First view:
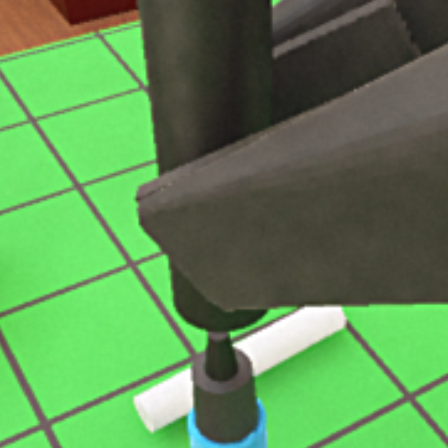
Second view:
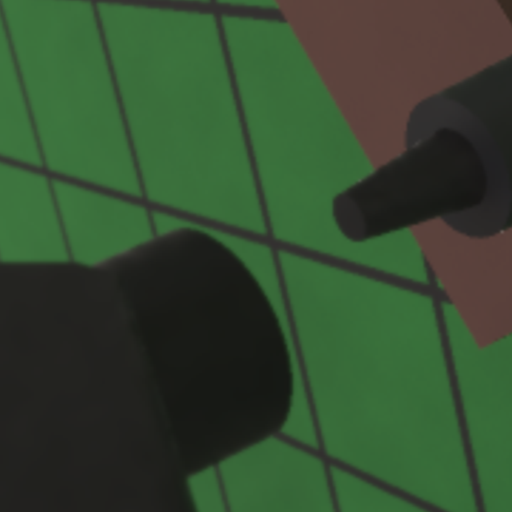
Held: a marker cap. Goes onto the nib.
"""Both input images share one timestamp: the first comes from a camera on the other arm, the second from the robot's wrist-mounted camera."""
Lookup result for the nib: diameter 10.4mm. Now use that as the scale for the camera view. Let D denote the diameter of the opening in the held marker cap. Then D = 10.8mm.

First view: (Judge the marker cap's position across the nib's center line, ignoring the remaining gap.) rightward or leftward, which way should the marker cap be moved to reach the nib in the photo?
leftward
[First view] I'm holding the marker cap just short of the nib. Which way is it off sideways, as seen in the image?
Right.
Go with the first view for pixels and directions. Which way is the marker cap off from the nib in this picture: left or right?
right
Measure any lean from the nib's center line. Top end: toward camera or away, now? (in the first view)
away
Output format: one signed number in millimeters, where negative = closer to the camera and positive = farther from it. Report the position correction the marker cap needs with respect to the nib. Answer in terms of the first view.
3.0
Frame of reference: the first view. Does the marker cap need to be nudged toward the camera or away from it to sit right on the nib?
Away from it
